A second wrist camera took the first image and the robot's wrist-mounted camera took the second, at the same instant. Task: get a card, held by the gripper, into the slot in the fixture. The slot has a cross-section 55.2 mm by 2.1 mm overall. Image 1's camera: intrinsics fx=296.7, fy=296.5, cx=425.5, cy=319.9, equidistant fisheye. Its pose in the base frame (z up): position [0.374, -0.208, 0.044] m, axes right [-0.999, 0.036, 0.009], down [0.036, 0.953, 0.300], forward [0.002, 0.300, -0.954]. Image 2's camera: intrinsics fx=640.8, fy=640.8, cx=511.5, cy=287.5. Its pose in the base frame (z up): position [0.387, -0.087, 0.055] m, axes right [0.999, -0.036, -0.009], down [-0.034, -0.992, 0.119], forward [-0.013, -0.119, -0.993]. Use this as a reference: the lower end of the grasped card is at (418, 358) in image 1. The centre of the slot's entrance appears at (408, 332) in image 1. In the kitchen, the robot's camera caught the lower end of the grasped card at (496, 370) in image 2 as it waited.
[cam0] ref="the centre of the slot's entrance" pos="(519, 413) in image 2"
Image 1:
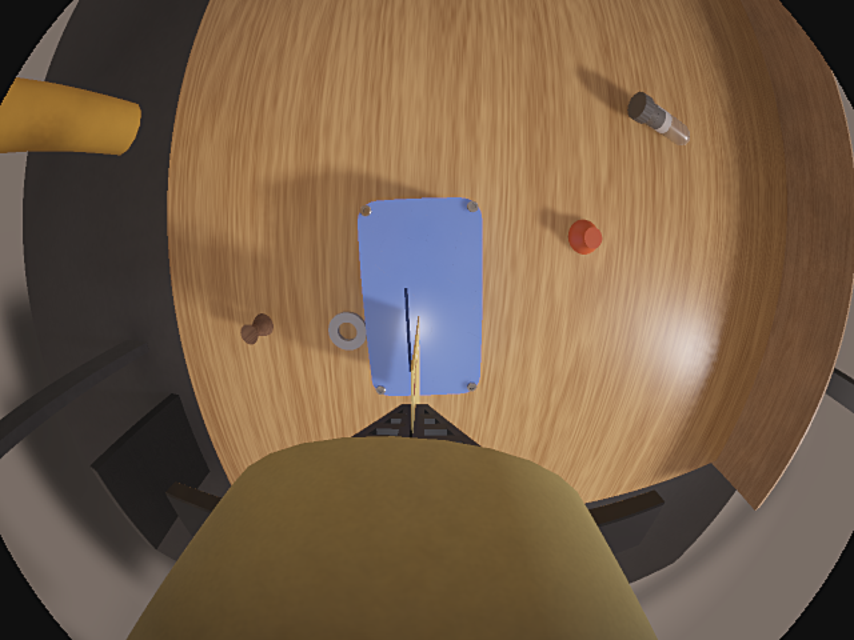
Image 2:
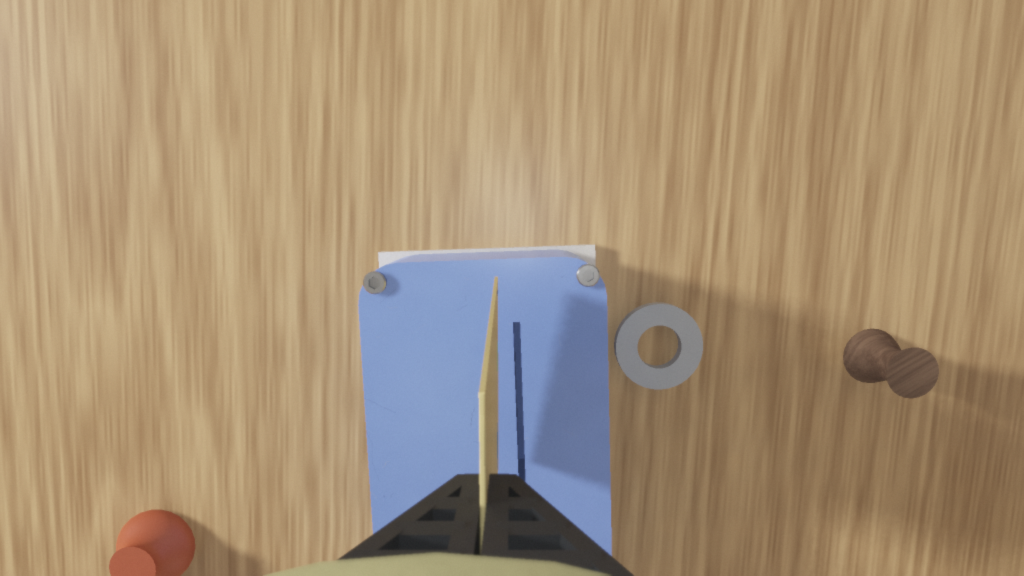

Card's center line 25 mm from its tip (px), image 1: (417, 374)
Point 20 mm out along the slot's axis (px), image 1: (406, 344)
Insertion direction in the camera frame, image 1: [-0.01, -0.30, 0.95]
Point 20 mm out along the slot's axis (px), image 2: (519, 437)
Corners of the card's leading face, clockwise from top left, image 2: (494, 281), (497, 281), (498, 453), (495, 453)
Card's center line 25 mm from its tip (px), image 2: (494, 404)
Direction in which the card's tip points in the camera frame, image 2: [0.00, -0.21, 0.98]
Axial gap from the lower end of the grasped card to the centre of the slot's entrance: 7.2 mm
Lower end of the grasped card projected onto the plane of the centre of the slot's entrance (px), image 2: (497, 364)
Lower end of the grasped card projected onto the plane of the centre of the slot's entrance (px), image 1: (419, 354)
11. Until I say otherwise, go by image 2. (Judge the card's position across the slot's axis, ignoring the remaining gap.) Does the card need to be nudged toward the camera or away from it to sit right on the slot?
Away from it
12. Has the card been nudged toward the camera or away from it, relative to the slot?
Toward it
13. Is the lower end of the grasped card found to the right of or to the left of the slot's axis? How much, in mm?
Left, 7.3 mm
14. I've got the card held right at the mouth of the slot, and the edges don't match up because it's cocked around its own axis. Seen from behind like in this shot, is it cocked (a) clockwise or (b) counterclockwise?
a
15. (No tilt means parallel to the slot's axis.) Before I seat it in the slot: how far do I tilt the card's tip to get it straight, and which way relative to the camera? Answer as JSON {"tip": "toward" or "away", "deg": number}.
{"tip": "away", "deg": 5}
